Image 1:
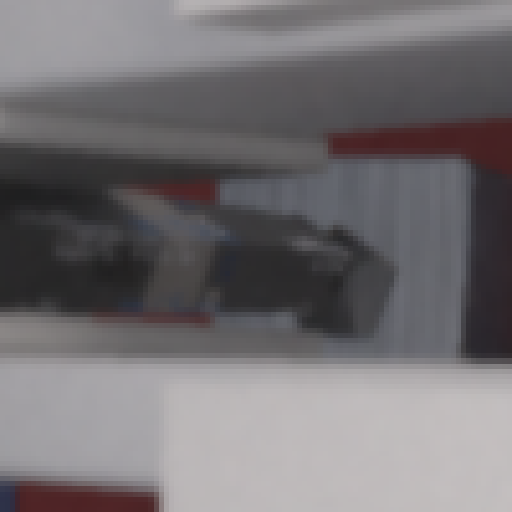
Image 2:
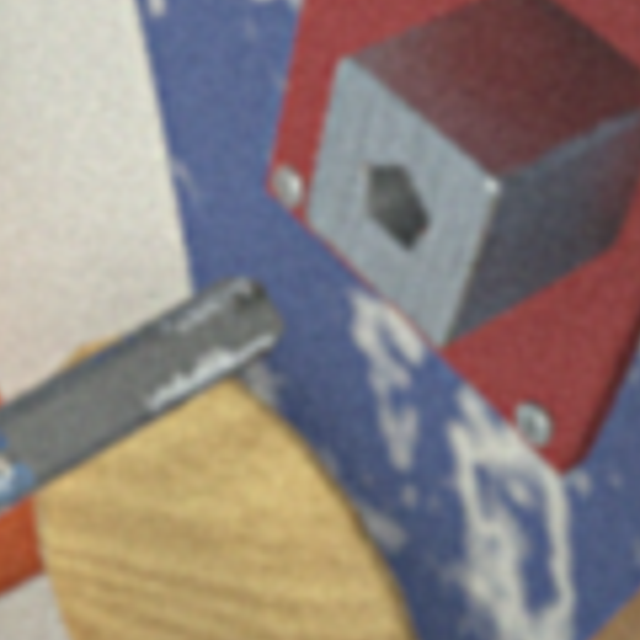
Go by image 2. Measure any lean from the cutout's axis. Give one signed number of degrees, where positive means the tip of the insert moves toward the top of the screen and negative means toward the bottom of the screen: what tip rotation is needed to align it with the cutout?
-3
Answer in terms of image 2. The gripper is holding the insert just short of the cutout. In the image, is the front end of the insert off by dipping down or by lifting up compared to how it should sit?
up
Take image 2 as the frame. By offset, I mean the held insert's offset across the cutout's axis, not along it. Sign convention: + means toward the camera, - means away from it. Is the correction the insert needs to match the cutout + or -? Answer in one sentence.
The correction is -.
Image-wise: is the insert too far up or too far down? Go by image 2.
Too far down
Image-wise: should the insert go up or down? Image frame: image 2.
Up
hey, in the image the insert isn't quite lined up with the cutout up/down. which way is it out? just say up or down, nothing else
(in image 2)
down
